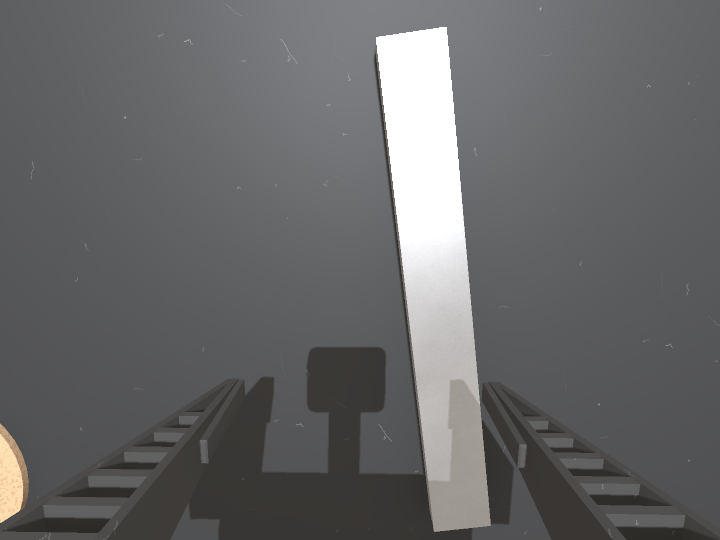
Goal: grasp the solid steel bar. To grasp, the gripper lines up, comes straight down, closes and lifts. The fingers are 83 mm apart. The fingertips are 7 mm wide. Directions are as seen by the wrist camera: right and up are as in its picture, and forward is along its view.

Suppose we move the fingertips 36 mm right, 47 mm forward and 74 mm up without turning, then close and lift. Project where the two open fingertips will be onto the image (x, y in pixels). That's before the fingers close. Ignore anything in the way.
(350, 198) and (532, 199)

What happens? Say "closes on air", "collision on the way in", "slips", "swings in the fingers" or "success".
swings in the fingers
